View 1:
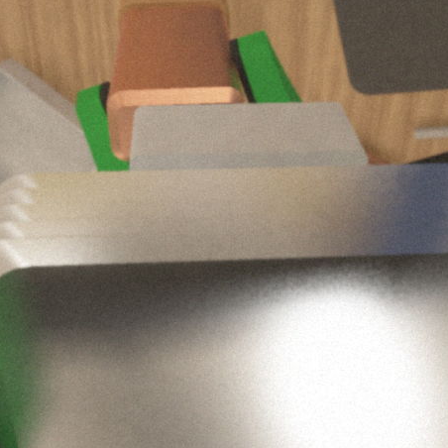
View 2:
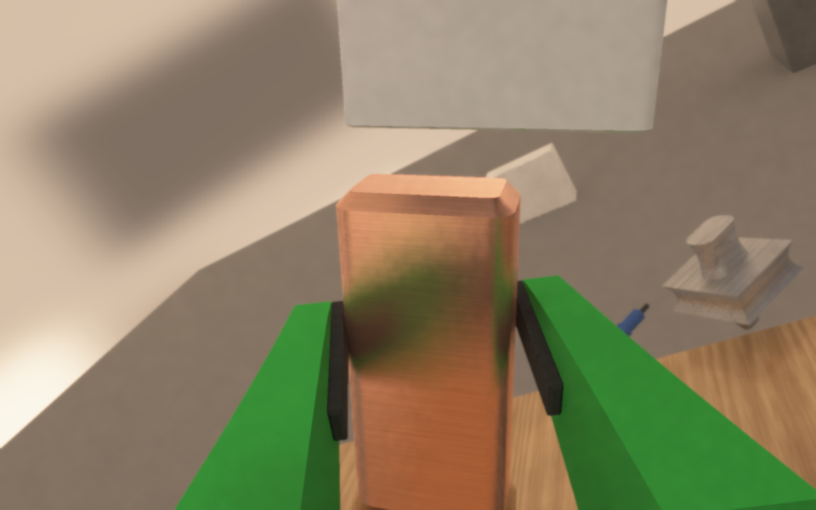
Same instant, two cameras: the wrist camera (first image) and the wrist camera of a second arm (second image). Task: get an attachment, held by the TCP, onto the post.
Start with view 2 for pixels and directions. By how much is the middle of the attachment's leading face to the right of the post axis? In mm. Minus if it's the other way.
9.3
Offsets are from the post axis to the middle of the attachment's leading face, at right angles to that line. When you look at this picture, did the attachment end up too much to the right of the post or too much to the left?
right
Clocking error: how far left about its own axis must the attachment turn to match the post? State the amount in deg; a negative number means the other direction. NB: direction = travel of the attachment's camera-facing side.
-1.1
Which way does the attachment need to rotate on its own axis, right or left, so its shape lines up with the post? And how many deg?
1.1° right
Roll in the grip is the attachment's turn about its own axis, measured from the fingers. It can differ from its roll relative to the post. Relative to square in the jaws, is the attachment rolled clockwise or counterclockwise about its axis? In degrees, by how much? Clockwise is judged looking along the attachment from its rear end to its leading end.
5.5° clockwise
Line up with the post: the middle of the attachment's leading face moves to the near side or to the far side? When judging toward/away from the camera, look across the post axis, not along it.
Far side
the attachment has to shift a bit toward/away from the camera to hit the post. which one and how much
away, 4.1 mm
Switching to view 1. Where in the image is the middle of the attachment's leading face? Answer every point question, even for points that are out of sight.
(237, 166)
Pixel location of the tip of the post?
(177, 130)
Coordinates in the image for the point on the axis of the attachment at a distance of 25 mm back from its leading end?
(252, 253)
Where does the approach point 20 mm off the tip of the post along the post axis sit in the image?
(178, 186)
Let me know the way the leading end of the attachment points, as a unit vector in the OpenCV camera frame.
[-0.06, -0.54, 0.84]
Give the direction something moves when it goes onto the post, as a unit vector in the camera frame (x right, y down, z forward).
[-0.06, -0.54, 0.84]
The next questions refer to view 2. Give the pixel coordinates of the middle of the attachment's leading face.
(501, 113)
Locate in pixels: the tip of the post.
(429, 184)
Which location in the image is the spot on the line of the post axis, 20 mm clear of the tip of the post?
(426, 28)
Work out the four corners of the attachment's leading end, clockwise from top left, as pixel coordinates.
(341, 127), (398, 99), (639, 101), (653, 134)
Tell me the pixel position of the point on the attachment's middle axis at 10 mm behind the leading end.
(503, 26)
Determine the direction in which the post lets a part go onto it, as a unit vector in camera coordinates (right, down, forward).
[0.03, 0.93, 0.37]
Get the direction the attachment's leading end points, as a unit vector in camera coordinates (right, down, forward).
[0.03, 0.93, 0.37]
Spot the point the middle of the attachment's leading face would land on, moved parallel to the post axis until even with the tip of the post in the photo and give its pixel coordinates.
(499, 192)
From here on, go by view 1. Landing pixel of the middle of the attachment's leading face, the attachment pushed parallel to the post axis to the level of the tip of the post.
(233, 140)
